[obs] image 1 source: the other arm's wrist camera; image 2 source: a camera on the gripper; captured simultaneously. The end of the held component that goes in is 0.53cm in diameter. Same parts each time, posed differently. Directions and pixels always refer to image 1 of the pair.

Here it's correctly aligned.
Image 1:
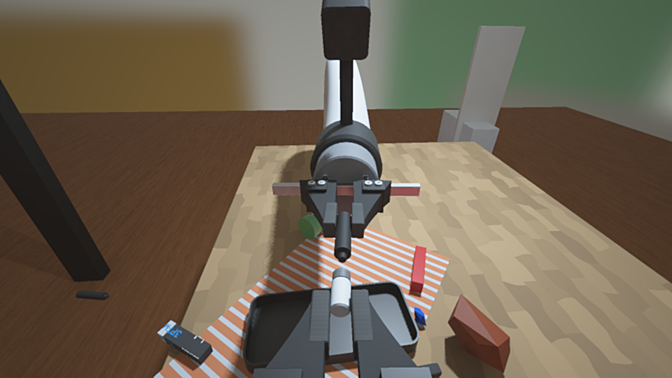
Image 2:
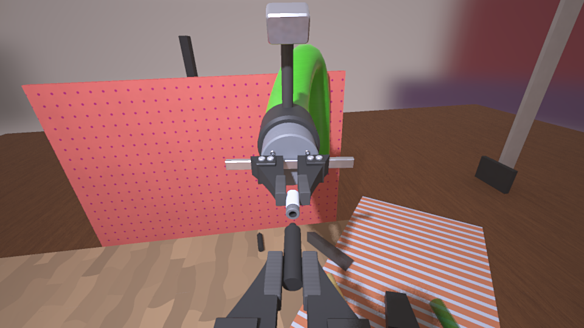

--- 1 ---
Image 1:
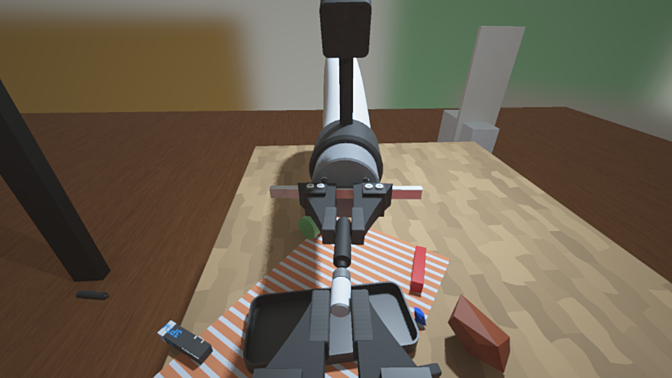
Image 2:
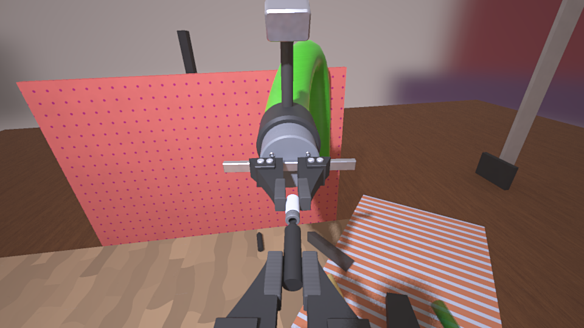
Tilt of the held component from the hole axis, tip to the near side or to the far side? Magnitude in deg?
0°
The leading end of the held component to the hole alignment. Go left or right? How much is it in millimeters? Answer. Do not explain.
0 mm
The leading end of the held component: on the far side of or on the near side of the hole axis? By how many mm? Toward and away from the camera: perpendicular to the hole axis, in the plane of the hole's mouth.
0 mm
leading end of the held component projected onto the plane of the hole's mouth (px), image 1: [341, 273]

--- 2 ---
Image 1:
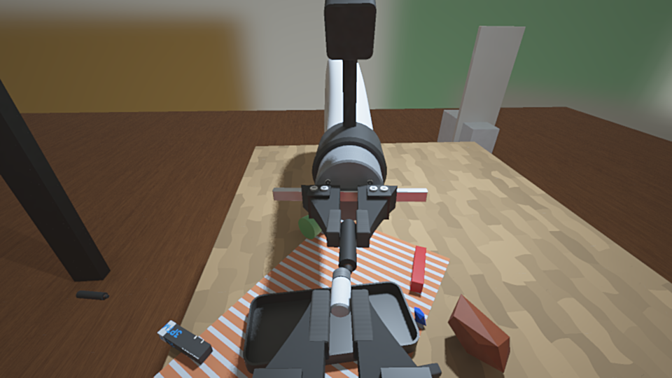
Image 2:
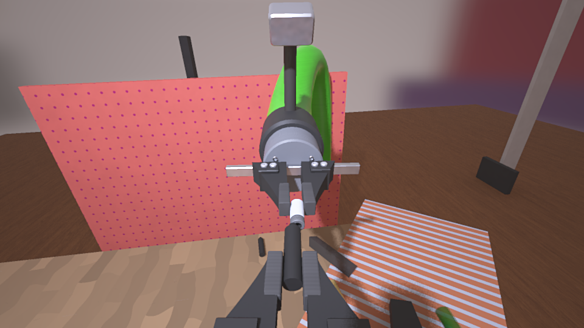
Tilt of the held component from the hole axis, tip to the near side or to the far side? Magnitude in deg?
0°
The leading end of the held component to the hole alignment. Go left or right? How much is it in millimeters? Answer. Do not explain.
left, 3 mm
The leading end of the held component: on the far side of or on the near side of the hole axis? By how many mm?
near side, 1 mm
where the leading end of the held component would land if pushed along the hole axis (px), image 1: [347, 273]
